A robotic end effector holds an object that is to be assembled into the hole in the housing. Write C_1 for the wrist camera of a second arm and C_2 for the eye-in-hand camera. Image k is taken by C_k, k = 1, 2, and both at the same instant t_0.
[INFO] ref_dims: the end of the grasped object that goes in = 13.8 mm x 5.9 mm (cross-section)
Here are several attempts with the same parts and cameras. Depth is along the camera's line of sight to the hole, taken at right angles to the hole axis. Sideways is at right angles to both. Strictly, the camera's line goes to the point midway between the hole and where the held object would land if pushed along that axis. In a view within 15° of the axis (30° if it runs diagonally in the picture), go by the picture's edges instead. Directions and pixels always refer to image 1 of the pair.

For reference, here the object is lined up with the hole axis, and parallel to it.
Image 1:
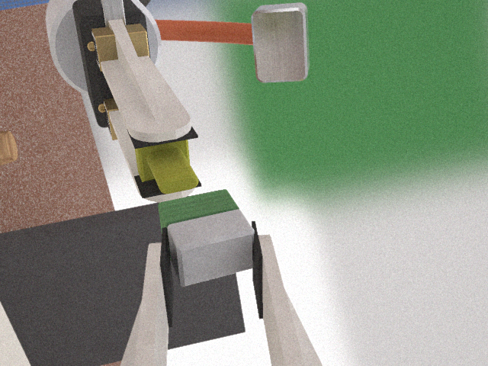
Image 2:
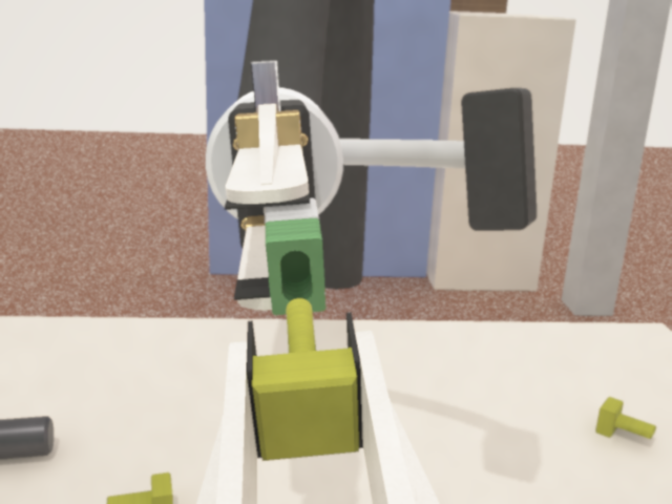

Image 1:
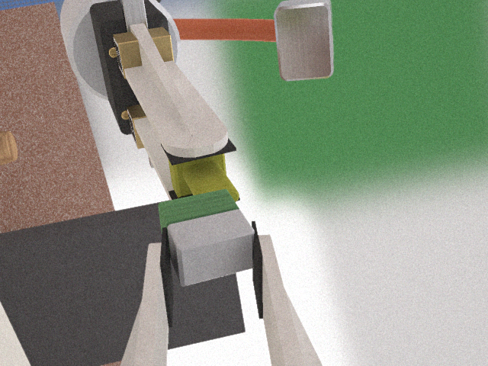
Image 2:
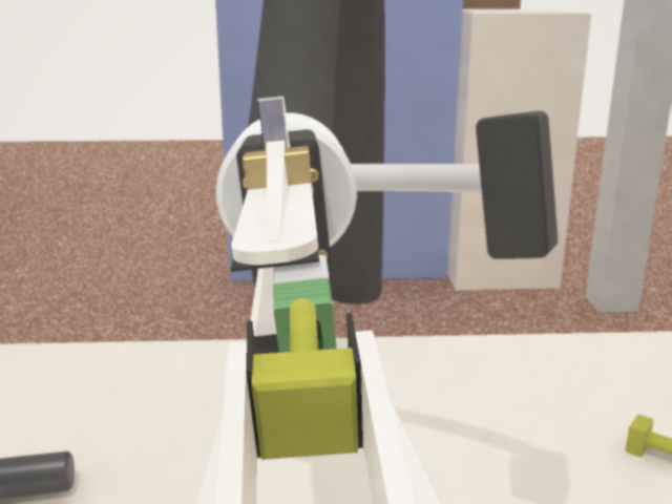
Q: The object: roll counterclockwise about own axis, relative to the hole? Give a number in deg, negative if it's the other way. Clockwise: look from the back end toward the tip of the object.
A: -2

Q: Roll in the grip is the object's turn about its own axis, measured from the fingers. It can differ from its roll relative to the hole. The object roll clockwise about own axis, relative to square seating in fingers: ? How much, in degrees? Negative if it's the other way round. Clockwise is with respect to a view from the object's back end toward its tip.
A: 0

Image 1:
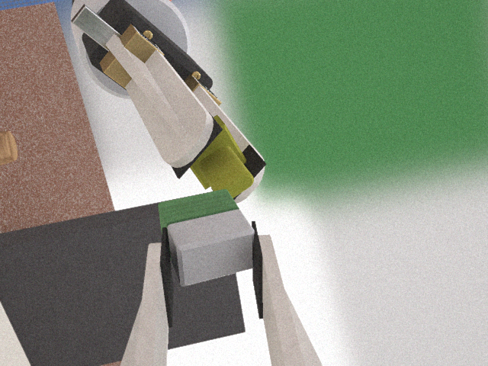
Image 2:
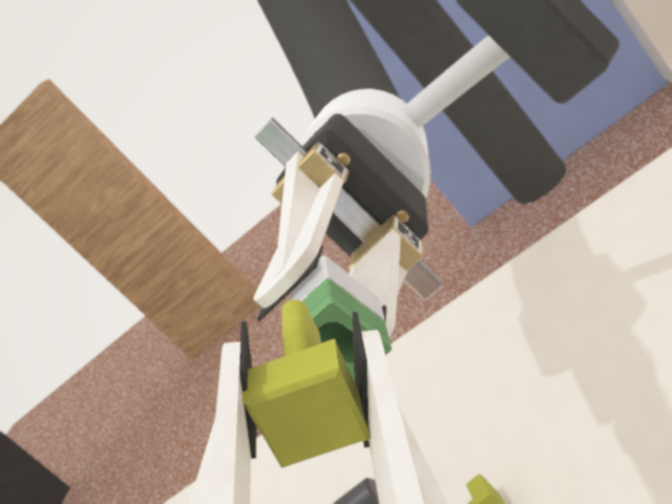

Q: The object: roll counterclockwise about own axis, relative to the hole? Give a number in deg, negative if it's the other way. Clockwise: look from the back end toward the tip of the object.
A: -26

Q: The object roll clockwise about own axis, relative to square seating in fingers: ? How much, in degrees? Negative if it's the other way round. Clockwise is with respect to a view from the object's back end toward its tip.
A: -18

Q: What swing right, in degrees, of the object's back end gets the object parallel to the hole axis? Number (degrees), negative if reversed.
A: 0

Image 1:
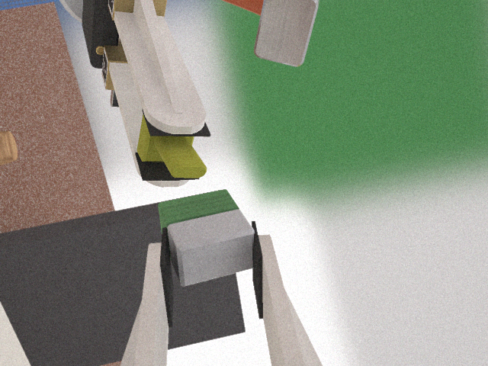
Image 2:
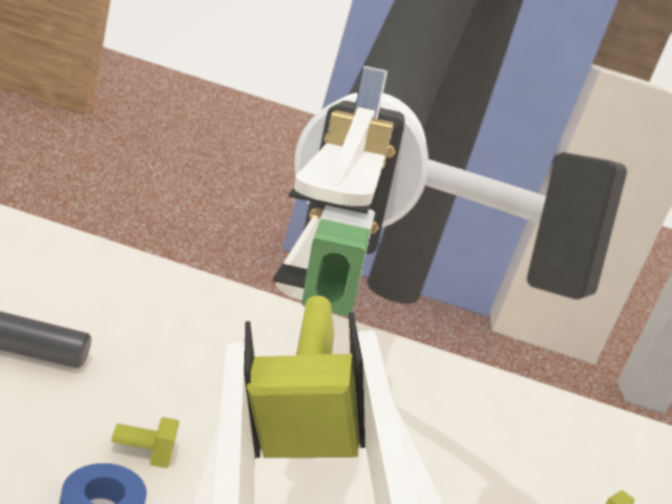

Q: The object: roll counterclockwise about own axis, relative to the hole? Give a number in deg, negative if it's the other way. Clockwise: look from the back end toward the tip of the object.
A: 15

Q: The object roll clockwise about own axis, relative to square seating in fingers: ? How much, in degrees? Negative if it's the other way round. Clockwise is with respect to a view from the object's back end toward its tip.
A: -4

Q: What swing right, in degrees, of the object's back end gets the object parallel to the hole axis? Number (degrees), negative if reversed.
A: 1

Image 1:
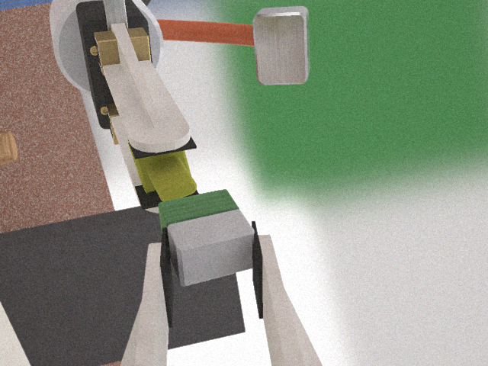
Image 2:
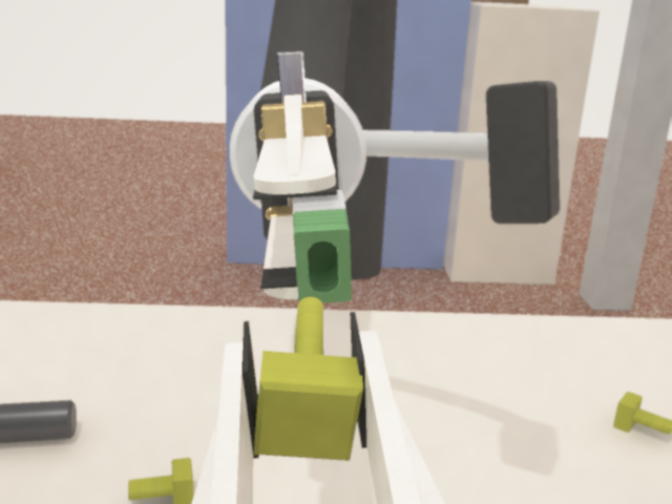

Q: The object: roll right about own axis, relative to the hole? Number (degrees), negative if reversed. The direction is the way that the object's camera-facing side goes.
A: -9

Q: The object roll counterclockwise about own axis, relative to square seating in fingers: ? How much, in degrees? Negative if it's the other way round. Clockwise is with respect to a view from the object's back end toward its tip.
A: -9

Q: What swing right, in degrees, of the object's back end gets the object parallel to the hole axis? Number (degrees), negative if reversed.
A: 2

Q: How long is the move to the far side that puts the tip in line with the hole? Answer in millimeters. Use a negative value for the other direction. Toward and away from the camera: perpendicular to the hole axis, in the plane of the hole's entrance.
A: -4.2
